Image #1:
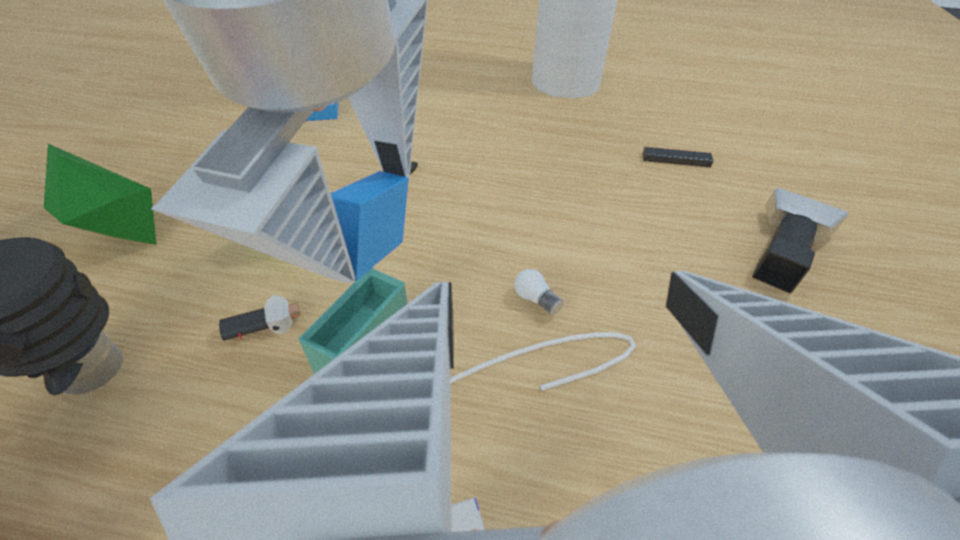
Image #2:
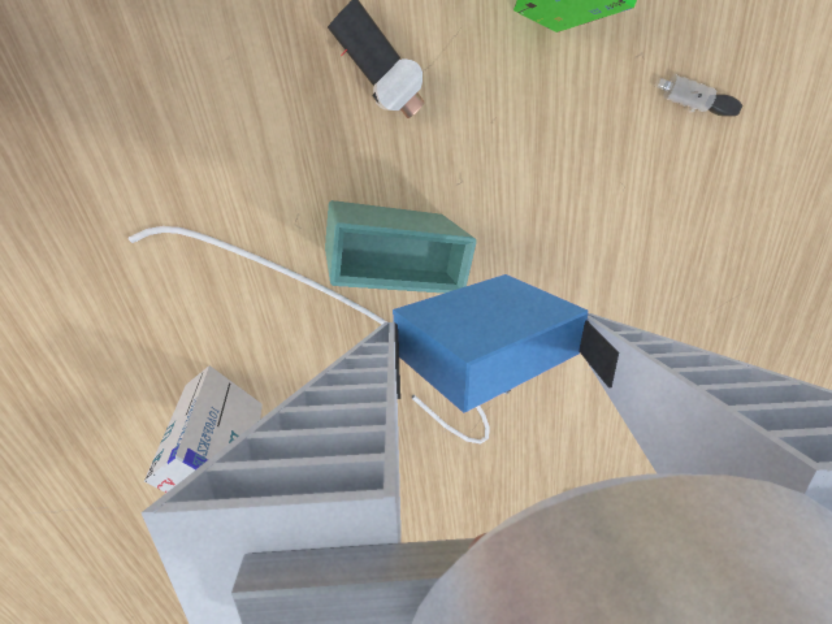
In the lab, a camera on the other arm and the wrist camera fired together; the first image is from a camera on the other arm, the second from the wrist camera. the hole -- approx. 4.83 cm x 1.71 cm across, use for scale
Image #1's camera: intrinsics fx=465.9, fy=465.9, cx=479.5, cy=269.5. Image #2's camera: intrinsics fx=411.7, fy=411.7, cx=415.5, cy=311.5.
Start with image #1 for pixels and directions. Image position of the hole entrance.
(354, 309)
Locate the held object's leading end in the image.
(366, 256)
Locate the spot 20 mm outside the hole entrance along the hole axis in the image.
(346, 282)
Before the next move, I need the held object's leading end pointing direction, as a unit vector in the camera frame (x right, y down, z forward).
[-0.16, 0.88, 0.45]
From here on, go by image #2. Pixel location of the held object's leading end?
(452, 310)
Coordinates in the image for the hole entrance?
(405, 261)
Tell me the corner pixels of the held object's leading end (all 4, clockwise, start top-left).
(393, 309), (503, 275), (499, 311), (394, 349)
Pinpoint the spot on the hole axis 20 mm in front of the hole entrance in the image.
(417, 279)
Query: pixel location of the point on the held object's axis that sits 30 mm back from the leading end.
(519, 351)
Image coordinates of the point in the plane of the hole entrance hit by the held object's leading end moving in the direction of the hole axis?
(427, 277)
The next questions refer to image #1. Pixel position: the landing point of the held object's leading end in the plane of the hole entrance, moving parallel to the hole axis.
(376, 300)
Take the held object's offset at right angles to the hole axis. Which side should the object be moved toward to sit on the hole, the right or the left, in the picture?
left
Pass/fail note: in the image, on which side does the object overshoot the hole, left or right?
Right
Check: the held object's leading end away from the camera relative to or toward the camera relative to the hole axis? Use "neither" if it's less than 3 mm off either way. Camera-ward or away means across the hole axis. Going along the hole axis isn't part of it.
neither
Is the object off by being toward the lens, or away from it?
Away from the lens, 2.3 mm.
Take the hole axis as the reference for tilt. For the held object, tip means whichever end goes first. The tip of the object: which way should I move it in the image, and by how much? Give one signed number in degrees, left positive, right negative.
-14°
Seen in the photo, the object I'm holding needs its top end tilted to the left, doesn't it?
Yes
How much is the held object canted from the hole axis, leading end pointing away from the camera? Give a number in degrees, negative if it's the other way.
-15
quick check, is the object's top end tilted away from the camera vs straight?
yes
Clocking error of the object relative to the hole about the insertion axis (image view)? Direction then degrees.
CCW 11 deg
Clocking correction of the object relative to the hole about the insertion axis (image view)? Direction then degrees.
CW 11 deg
